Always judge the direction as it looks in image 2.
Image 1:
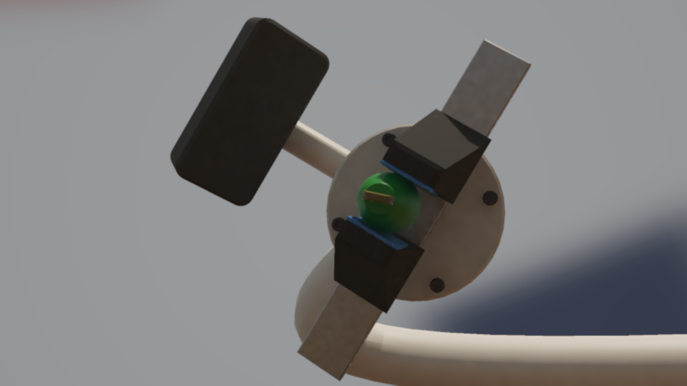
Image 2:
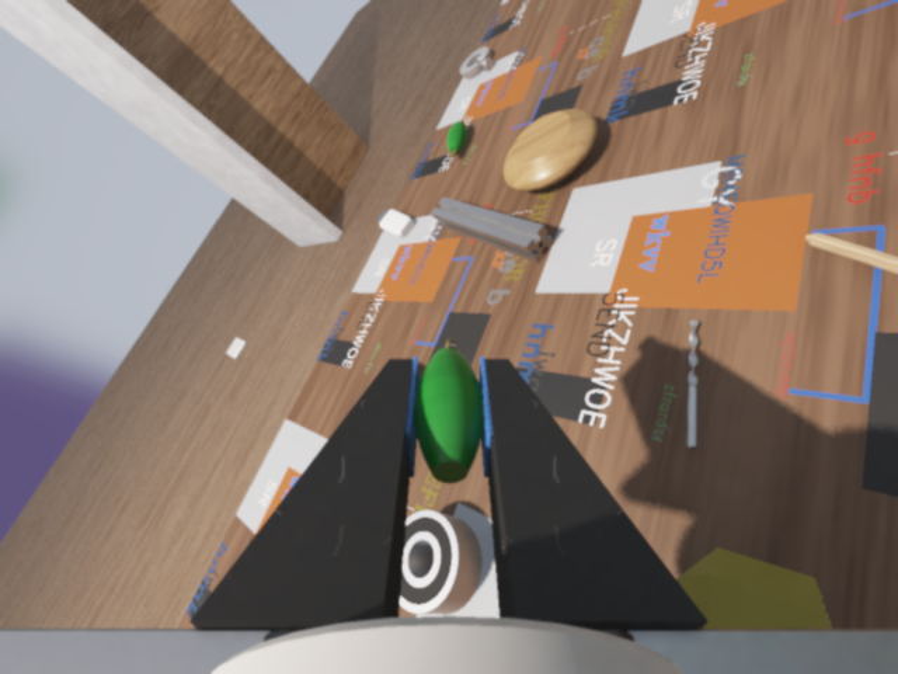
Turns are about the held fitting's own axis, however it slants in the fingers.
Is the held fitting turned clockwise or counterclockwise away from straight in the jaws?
Clockwise

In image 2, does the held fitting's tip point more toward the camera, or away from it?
Away

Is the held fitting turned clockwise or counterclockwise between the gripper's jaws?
Clockwise
